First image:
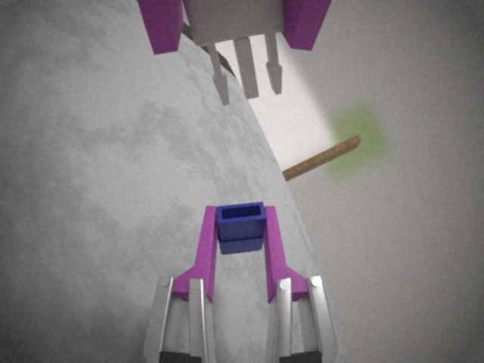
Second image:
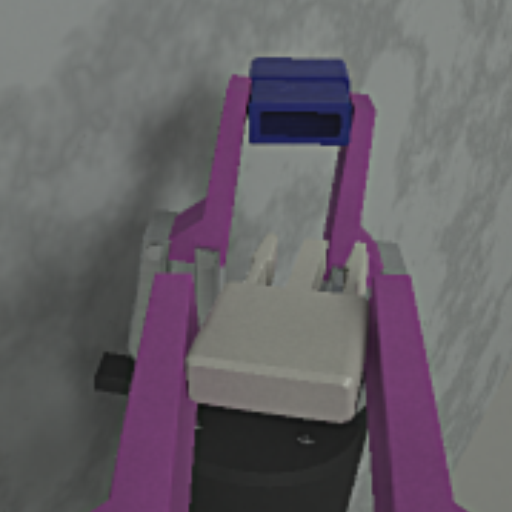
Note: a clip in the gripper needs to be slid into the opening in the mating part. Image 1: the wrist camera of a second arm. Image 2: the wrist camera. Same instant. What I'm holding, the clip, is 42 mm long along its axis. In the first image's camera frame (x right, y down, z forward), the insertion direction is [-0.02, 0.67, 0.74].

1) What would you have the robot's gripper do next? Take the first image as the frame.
Tilt the clip's rear end 11° to the right and 2° further from the camera, pivoting on its tip. Shift the clip 2 mm to the left and 1 mm further from the camera. Then slide it straight in.
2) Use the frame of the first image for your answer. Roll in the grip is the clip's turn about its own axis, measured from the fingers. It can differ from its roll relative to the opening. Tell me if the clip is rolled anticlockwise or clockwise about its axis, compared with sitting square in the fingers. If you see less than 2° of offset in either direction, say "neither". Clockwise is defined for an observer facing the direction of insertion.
neither
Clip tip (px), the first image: (251, 95)
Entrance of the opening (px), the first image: (241, 212)
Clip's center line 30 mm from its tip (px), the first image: (233, 2)
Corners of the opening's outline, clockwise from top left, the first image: (220, 208), (259, 204), (262, 215), (221, 219)
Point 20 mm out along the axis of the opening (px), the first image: (241, 188)
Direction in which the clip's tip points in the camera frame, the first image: [0.18, 0.64, 0.75]
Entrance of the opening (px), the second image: (299, 124)
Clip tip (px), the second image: (315, 251)
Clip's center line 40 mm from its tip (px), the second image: (270, 383)
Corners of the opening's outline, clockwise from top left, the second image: (258, 111), (341, 112), (340, 137), (258, 136)
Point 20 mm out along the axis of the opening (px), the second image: (301, 152)
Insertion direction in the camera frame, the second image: [-0.02, -0.37, 0.93]
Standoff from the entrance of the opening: 67 mm
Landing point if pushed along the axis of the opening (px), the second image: (307, 129)
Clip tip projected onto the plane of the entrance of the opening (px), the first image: (245, 213)
